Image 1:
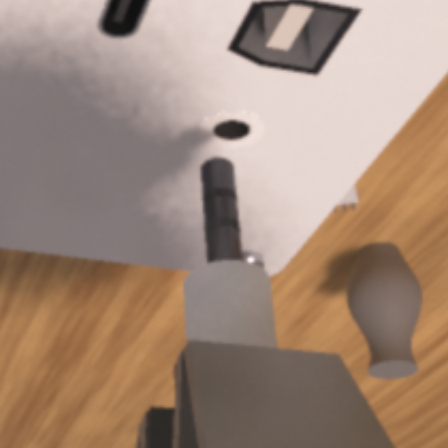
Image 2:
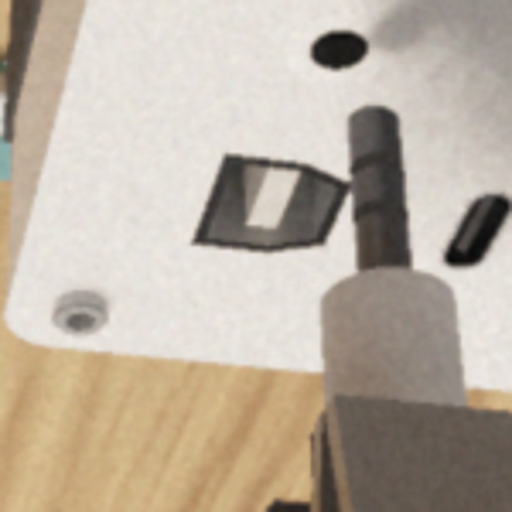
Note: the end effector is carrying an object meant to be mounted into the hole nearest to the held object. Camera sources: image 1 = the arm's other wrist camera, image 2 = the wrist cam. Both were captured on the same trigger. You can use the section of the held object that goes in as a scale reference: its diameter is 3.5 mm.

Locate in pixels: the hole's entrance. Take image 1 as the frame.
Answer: (231, 129)
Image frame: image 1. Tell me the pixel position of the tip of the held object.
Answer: (216, 163)
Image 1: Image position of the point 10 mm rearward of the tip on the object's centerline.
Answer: (223, 247)
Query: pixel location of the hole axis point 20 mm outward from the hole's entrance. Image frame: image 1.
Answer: (239, 305)
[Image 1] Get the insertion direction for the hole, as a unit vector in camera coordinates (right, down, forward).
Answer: [0.00, -0.84, 0.55]
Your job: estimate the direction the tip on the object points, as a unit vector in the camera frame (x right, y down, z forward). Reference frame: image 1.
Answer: [-0.03, -0.78, 0.62]
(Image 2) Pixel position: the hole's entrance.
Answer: (339, 49)
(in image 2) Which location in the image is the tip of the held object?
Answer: (372, 114)
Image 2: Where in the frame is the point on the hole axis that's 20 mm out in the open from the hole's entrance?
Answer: (369, 297)
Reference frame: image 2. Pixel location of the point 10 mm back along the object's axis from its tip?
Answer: (383, 246)
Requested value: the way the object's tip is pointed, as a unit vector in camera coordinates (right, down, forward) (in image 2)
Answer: [-0.03, -0.78, 0.62]
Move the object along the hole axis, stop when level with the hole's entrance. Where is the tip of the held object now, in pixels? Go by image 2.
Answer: (365, 60)
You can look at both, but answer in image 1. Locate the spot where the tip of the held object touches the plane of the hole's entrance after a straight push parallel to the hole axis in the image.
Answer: (215, 124)
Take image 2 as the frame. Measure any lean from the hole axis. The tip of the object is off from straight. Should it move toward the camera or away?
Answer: away
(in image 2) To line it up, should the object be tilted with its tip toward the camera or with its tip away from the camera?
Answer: Tilt it 5° with its tip away from the camera.
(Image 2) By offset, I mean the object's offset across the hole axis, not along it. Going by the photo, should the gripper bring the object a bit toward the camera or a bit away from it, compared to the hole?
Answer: A bit toward the camera, 1.3 mm.
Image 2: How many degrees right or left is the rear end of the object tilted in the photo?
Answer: 2° left.
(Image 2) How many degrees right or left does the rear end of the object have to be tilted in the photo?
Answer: 2° right.
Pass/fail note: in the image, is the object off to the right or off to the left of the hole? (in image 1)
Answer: Off to the left
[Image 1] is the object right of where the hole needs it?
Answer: no
